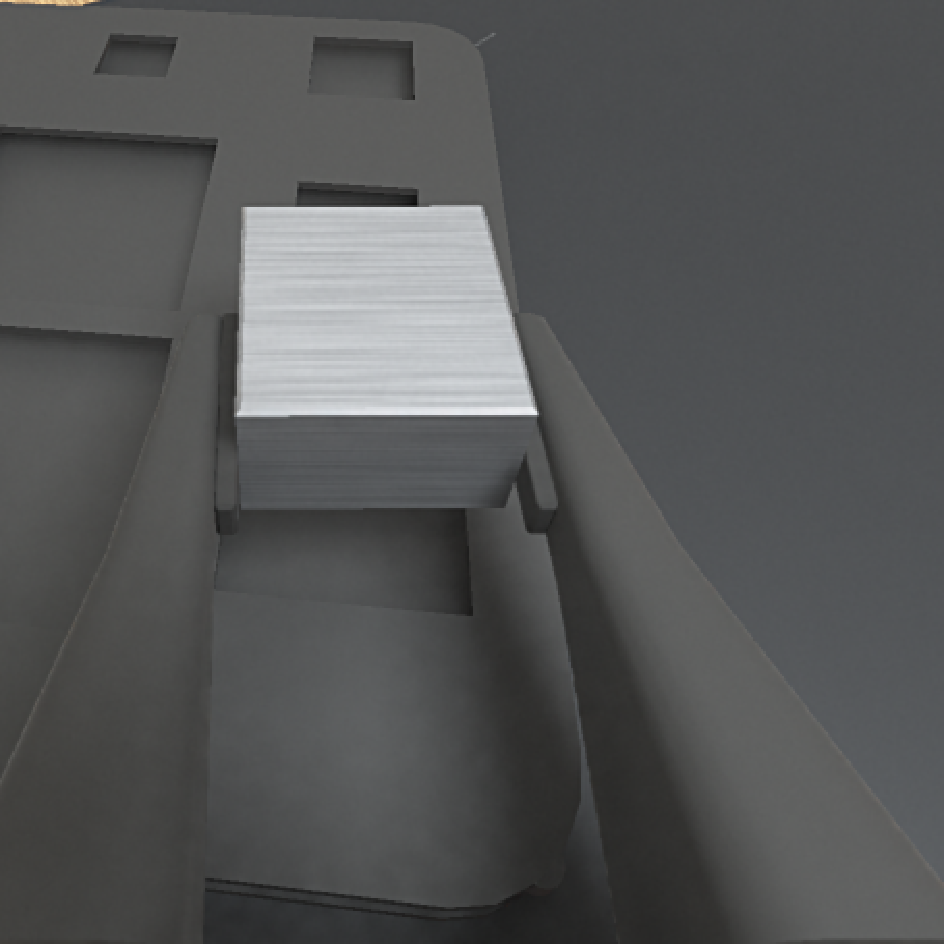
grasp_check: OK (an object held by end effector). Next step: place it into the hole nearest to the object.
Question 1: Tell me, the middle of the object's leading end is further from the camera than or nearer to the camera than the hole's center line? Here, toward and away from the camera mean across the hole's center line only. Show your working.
Lower end at (361, 399), hole at (345, 484)
Gap along the axis ≈ 19.6 mm
Pushed straight in, it lands at (353, 476)
Its miss has a component of 9.3 px further from the camera
Scale that way ≈ 6.12 px/mm
Offset = 9.3 / 6.12 = 1.5 mm
Answer: Further
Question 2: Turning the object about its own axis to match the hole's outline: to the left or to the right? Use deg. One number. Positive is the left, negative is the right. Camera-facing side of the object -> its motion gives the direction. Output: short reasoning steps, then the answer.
Across its lower end, its midline runs from (247, 400) to (476, 399)
Matched to the hole, that would run from (248, 390) to (477, 409)
So it's rolled about 6° to the right
Answer: 6
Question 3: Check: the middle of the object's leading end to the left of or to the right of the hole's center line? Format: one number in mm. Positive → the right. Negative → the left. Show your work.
Lower end at (361, 399), hole at (345, 484)
Gap along the axis ≈ 19.6 mm
Pushed straight in, it lands at (353, 476)
Its miss has a component of 6.2 px to the right
Scale that way ≈ 6.8 px/mm
Offset = 6.2 / 6.8 = 0.9 mm
Answer: 0.9
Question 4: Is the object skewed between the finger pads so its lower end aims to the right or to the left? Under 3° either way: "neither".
neither
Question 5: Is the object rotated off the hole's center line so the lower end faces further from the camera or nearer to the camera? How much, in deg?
0°
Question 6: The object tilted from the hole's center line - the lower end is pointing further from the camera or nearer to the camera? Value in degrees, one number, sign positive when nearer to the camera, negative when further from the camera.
0
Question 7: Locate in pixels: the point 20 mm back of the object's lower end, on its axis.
(373, 301)
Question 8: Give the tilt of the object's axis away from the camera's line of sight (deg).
35°
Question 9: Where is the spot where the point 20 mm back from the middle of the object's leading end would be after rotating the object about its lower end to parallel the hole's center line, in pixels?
(373, 301)
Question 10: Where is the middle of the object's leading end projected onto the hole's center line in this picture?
(354, 408)
